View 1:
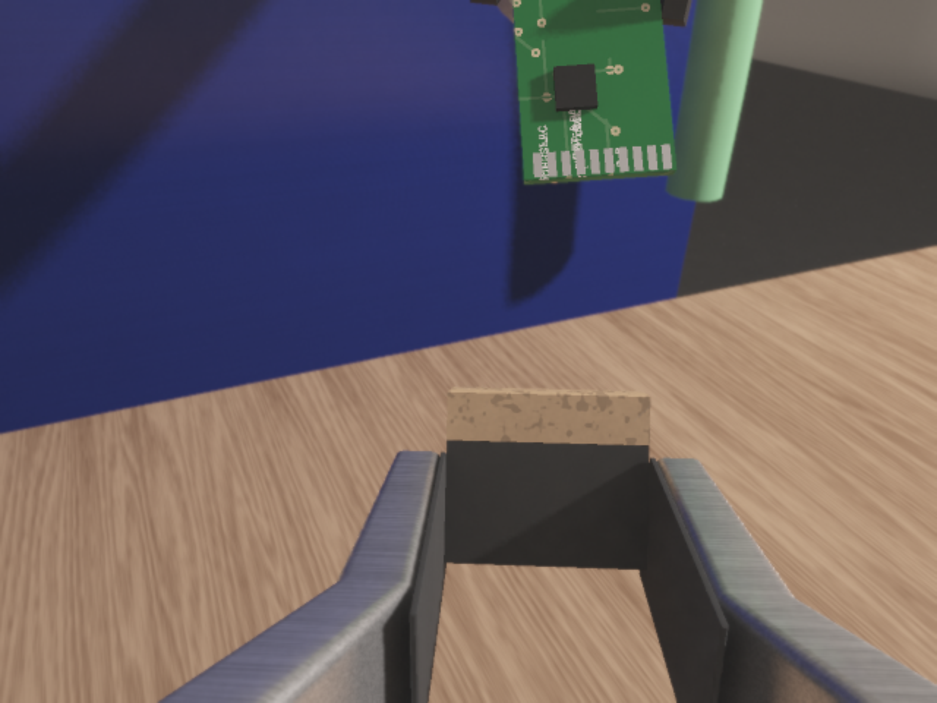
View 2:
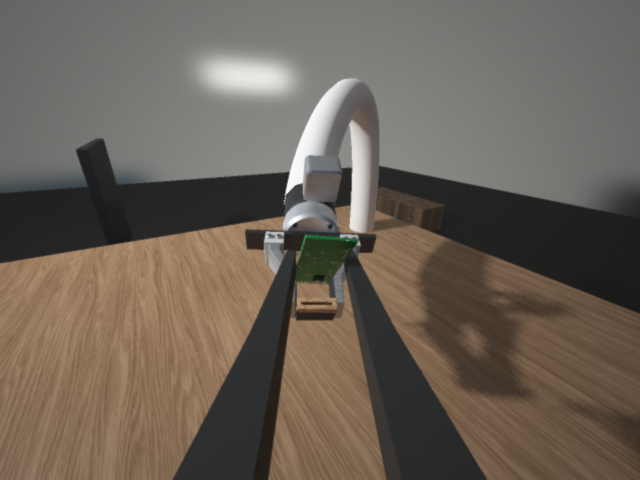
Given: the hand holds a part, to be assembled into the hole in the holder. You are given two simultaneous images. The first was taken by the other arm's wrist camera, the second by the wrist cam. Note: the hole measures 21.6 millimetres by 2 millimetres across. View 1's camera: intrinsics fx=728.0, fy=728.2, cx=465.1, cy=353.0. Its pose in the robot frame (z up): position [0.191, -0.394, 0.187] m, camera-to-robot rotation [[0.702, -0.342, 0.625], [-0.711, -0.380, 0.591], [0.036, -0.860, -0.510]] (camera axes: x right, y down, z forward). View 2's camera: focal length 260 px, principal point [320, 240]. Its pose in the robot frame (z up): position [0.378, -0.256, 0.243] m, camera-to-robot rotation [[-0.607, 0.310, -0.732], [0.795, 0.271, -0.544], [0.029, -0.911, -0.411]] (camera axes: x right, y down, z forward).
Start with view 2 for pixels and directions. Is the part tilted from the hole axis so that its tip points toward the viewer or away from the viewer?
Away
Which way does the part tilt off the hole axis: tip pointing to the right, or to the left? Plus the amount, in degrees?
6° left
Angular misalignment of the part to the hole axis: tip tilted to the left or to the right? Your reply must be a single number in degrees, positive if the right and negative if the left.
-6
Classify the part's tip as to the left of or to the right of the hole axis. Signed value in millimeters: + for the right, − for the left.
-6.8
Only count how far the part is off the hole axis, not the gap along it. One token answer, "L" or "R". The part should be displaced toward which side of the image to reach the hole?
R
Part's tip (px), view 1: [599, 178]
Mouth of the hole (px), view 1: [546, 390]
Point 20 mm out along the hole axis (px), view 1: [549, 250]
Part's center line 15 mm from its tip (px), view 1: [591, 79]
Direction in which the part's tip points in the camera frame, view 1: [0.05, 0.99, -0.15]
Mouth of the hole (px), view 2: [317, 303]
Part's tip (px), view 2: [310, 282]
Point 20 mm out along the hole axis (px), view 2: [320, 291]
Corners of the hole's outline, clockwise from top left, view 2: [301, 301], [332, 302], [333, 304], [301, 304]
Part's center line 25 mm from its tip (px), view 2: [317, 267]
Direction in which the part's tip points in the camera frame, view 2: [-0.18, 0.44, 0.88]
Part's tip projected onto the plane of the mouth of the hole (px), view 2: [307, 301]
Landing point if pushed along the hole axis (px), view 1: [595, 391]
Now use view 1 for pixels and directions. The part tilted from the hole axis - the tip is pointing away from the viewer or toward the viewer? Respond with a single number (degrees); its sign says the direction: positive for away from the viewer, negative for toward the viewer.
-8
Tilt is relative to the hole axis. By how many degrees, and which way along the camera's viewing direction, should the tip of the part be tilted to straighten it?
8° away from the camera
